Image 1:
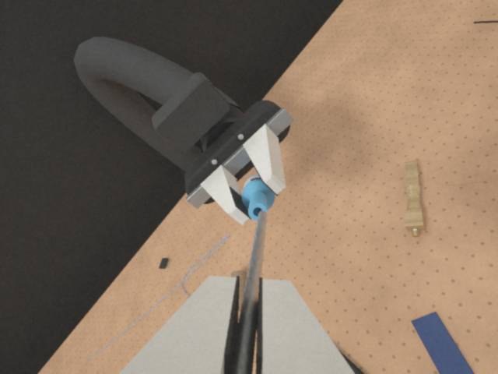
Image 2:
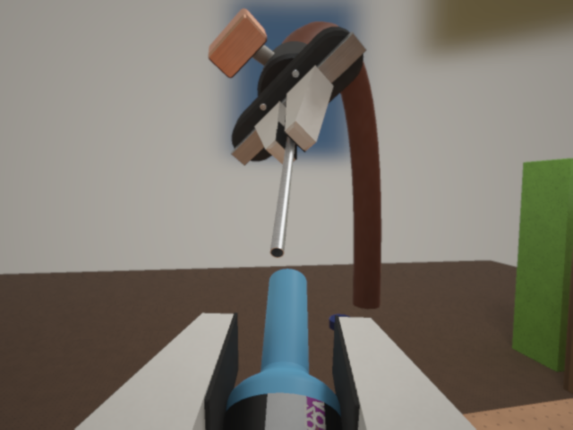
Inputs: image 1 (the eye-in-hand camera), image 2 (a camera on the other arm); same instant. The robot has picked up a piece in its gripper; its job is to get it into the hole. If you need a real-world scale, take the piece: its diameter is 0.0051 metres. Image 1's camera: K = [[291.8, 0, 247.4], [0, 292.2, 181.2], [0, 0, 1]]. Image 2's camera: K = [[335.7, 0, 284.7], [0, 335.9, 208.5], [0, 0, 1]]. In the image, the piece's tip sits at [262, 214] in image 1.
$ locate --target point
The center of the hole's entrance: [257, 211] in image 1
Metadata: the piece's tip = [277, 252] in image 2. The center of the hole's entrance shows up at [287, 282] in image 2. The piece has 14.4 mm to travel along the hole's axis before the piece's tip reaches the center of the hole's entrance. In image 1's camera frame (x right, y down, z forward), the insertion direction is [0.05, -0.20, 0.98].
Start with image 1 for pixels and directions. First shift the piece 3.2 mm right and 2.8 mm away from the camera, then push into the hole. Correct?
Not yet. That move goes the wrong way. Swing the piece's back end 3° right, pivoting on its leading end. Move the piece 3.2 mm left and 2.8 mm away from the camera. Then slide it straight in.
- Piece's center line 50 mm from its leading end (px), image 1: [257, 251]
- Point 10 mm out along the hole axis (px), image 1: [257, 216]
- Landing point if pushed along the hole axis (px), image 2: [274, 282]
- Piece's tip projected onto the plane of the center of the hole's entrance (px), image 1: [262, 207]
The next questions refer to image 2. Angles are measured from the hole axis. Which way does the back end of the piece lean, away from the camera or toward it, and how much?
Toward the camera, 2 degrees.
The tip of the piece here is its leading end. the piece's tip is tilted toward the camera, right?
no
